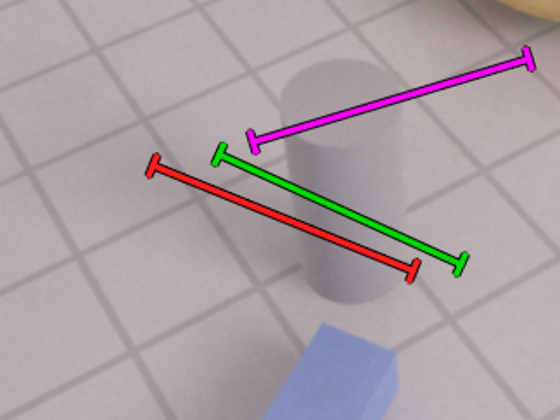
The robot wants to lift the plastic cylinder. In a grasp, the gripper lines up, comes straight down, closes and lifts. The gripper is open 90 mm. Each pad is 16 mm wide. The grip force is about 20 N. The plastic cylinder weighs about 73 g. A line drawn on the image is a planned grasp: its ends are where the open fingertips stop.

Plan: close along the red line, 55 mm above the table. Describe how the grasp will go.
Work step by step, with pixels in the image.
Open fingertips: [152, 165] and [413, 270]
Way in: clear.
Between the pads: nothing. They close 3 mm to the side of it.
Answer: The fingers miss it, and close on air.
